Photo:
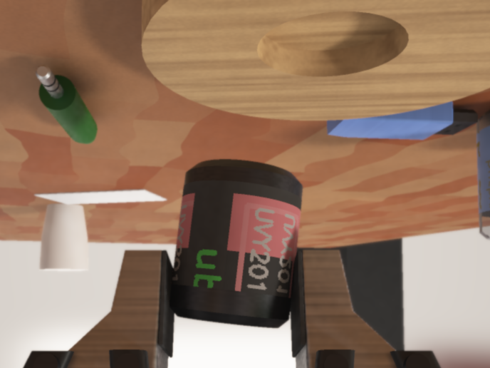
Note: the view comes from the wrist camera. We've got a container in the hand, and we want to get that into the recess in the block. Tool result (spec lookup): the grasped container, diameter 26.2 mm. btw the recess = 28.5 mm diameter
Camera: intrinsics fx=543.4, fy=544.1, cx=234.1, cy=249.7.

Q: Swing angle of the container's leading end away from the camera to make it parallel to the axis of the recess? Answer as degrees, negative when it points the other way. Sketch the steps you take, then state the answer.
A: If it were straight, the container would be seen about 78° from end-on
It's seen about 76° from end-on
Its back end leans 78 - 76 = 2° closer to the camera, so its leading end points farther from the camera
=> -2
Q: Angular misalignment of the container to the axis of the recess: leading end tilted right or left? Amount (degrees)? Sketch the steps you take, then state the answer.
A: Leading end at (244, 173)
30 mm back along its center line: (229, 308)
If it were straight, that would be at (245, 309)
The difference has a component of 15.2 px left
At about 4.57 px/mm, that's 15.2 / 4.57 = 3.3 mm
Its back end leans asin(3.3 / 30) = 6° that way, so its leading end points right
=> 6 degrees right
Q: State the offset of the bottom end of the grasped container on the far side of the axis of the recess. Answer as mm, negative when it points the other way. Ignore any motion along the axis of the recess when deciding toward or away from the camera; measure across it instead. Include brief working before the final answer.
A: Leading end at (244, 173), recess at (331, 48)
Gap along the axis ≈ 20.6 mm
Pushed straight in, it lands at (244, 82)
Its miss has a component of 30.8 px farther from the camera
Scale that way ≈ 1.91 px/mm
Offset = 30.8 / 1.91 = 16.1 mm
=> 16.1
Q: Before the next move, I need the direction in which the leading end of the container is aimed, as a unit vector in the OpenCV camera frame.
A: [0.11, -0.99, 0.10]
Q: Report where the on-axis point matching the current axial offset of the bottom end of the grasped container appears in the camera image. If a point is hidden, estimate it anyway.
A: (332, 154)
